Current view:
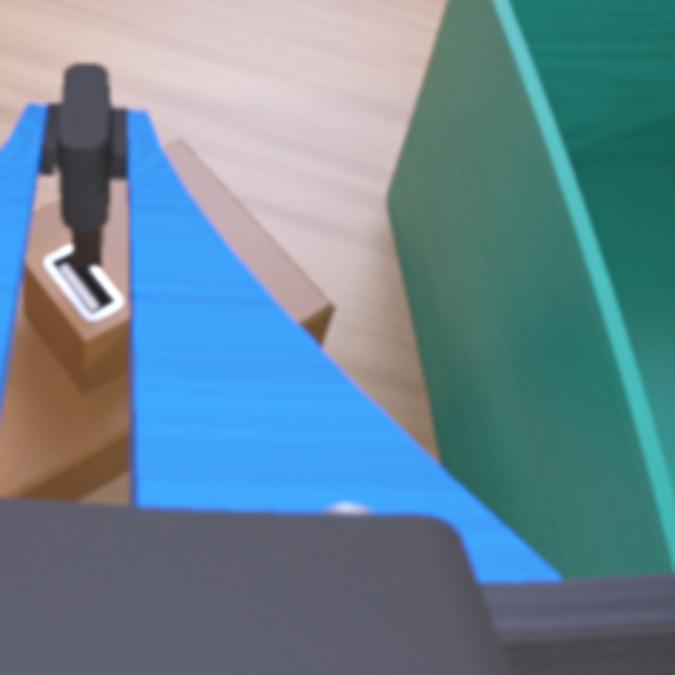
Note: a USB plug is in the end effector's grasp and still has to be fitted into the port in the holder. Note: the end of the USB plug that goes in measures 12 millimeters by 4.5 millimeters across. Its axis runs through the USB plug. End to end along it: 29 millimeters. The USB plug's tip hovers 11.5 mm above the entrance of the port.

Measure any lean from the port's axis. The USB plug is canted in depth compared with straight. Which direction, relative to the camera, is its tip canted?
Toward the camera
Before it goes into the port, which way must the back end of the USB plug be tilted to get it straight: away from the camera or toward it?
The back end must be tilted 3° toward the camera.
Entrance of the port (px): (83, 281)
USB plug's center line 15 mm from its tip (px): (86, 172)
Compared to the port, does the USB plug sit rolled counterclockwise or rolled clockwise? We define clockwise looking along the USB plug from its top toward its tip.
Clockwise
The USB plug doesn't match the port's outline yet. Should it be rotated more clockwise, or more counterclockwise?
It should be rotated more counterclockwise.
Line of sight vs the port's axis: 34°
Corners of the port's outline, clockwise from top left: (48, 261), (75, 247), (118, 302), (91, 317)
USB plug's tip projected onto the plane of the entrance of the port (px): (87, 280)
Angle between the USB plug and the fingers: 64°
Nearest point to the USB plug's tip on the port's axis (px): (84, 239)
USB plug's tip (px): (89, 238)
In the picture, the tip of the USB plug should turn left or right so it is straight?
left
